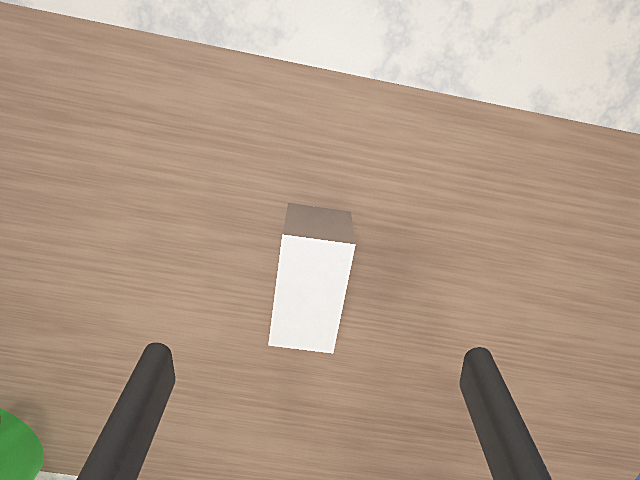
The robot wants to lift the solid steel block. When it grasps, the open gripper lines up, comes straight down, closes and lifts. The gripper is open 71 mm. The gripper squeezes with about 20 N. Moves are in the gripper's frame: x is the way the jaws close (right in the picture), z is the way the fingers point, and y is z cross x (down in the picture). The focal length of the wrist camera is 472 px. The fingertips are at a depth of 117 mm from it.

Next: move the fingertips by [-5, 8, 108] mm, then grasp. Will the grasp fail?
No.

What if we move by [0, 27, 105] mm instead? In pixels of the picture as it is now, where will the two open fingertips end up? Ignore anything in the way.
[244, 259] and [394, 261]

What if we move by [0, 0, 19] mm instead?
[193, 318] and [443, 322]

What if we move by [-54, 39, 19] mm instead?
[37, 419] and [259, 422]

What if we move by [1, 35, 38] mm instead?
[220, 368] and [421, 371]

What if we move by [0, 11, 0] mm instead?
[179, 398] and [454, 402]

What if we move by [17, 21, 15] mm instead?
[255, 388] and [495, 392]

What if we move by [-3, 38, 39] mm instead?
[209, 373] and [409, 376]

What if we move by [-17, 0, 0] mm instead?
[106, 363] and [393, 367]
